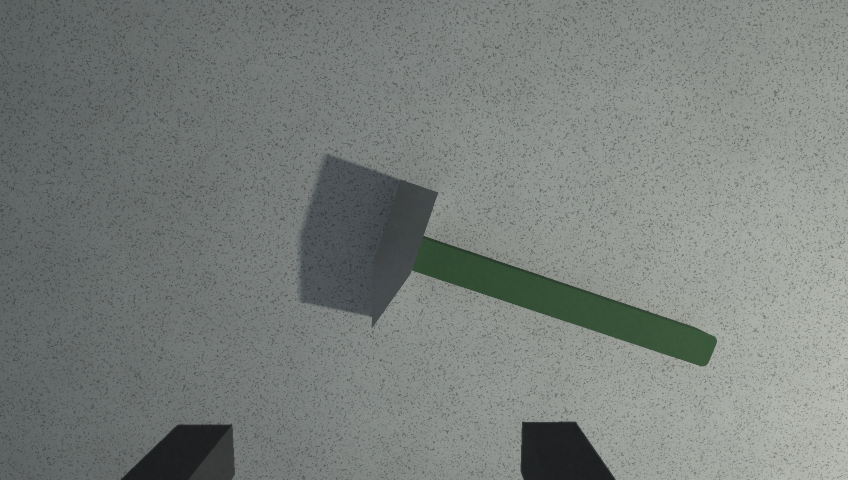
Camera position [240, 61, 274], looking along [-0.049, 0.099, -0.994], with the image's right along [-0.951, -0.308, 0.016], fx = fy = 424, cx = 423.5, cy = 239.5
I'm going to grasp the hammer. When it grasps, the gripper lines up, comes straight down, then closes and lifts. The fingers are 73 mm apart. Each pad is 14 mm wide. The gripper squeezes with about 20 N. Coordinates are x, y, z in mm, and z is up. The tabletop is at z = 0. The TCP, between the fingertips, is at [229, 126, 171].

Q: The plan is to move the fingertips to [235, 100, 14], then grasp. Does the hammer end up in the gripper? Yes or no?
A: No

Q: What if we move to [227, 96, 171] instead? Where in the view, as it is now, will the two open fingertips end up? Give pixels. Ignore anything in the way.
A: [277, 341] and [569, 340]

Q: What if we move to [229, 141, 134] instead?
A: [269, 422] and [479, 421]

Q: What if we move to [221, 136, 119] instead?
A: [308, 397] and [499, 395]

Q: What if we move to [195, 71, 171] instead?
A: [430, 284] and [723, 284]

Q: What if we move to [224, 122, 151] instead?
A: [285, 402] and [525, 400]

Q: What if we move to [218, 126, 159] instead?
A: [294, 432] and [548, 430]

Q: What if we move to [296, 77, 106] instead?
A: [173, 186] and [361, 186]
